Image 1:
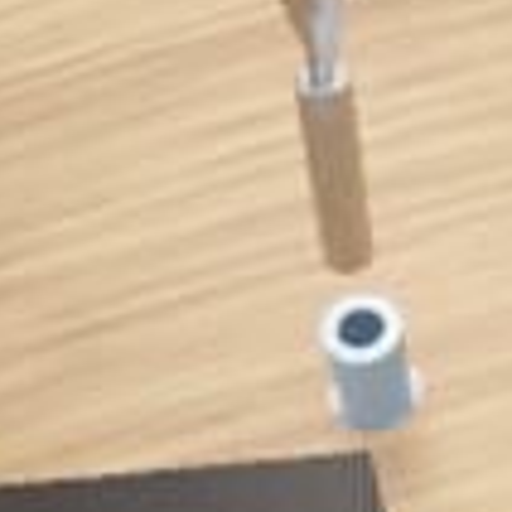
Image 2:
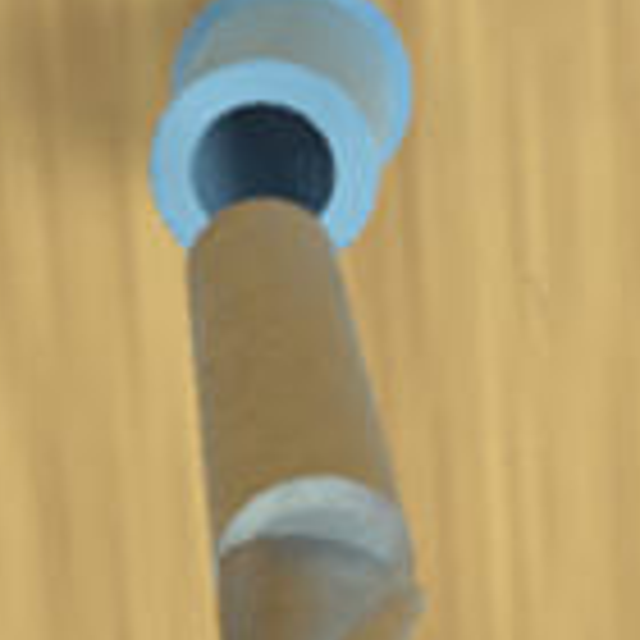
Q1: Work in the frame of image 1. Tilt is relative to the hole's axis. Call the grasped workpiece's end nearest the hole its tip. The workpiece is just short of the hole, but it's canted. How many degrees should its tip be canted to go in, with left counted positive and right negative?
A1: -3°
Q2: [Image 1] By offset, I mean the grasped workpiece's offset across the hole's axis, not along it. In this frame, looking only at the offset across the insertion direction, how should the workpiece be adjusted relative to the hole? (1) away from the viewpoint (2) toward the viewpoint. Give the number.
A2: 2
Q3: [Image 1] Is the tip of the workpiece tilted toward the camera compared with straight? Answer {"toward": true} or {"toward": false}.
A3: {"toward": true}
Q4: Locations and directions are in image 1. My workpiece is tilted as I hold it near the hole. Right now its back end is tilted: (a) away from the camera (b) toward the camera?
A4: a
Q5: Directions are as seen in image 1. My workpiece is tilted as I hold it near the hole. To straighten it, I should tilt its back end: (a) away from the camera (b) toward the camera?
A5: b
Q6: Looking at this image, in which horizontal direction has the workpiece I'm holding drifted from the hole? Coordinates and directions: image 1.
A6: To the right.
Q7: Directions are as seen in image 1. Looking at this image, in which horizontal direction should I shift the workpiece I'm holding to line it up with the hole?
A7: To the left.
